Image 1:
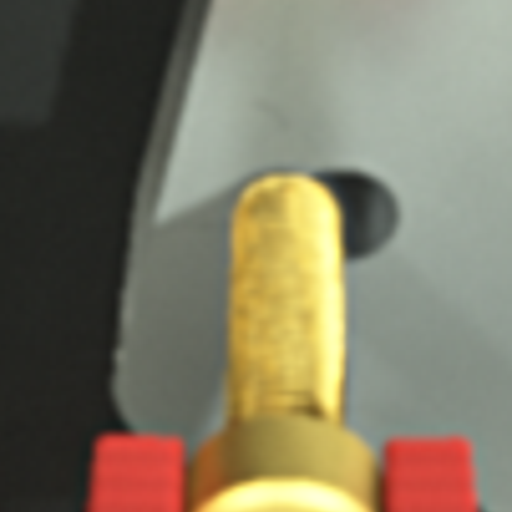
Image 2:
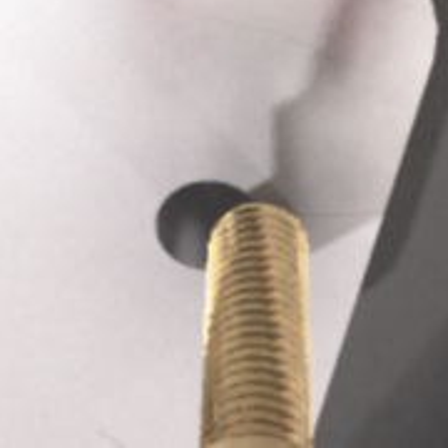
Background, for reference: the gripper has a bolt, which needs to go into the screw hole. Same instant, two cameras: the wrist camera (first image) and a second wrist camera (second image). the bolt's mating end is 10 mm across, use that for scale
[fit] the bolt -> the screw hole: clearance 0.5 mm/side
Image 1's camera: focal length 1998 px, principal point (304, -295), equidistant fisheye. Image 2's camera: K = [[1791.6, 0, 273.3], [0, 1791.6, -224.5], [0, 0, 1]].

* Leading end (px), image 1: (287, 217)
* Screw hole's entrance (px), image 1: (340, 216)
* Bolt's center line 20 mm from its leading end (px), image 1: (285, 353)
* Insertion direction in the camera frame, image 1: [0.00, -0.37, 0.93]
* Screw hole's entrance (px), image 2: (208, 226)
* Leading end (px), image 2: (258, 241)
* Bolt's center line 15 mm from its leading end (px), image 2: (256, 339)
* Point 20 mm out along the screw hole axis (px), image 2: (202, 356)
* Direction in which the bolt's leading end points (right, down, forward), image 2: [0.00, -0.37, 0.93]
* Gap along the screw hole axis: 1.4 mm
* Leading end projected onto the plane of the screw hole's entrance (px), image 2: (258, 233)
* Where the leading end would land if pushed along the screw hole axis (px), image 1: (287, 208)
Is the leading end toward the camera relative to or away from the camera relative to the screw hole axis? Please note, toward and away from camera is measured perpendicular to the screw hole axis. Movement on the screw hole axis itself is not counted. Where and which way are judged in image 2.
Away
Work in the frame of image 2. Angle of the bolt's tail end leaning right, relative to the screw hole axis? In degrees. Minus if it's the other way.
0
